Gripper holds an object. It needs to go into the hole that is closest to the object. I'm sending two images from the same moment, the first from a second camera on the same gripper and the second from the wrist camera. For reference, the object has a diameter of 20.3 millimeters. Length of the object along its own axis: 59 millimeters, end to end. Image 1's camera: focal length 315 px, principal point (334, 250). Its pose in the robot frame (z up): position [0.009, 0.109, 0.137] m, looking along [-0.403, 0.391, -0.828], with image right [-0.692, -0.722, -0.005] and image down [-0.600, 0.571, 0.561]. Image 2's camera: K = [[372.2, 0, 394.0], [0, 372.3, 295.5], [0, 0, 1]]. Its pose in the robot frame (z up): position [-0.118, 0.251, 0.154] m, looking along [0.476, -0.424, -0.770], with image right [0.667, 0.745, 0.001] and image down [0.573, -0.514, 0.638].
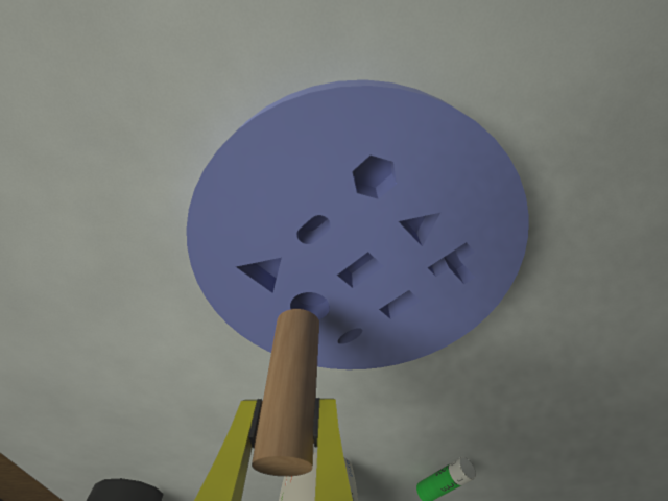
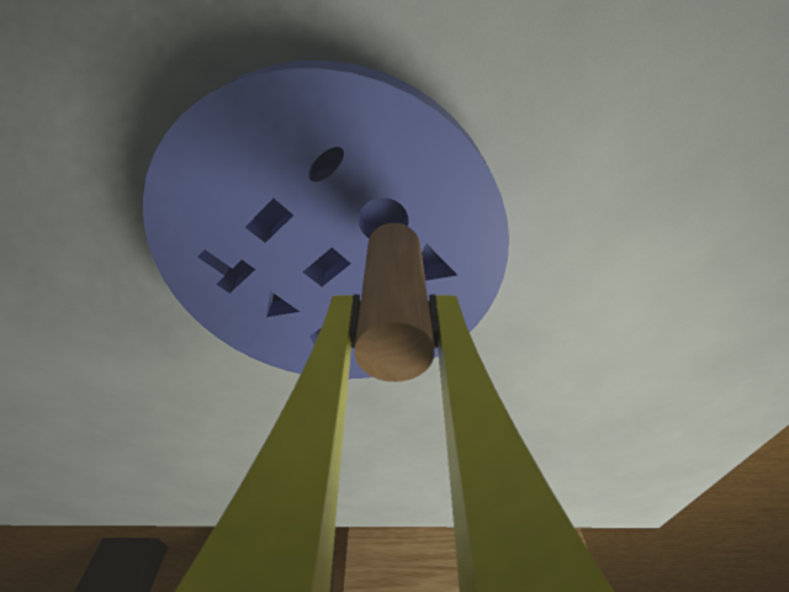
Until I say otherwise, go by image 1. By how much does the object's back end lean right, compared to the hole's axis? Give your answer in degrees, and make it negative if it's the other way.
1

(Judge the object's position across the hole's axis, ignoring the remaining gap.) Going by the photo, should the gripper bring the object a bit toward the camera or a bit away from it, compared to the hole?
A bit away from the camera, 3 mm.

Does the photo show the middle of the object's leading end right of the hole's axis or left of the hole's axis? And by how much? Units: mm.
Left, 5 mm

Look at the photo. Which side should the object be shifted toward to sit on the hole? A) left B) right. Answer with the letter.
B

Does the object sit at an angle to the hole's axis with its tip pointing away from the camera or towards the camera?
Towards
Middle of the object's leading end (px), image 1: (298, 322)
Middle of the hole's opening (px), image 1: (309, 307)
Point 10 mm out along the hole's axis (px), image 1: (308, 321)
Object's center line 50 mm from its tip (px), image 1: (285, 437)
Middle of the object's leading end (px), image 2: (394, 247)
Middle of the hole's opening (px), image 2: (383, 221)
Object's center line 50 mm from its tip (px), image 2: (394, 331)
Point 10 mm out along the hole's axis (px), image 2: (382, 233)
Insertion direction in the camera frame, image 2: [0.00, -0.64, 0.77]
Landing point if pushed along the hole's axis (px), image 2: (394, 229)
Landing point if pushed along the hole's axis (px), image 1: (301, 302)
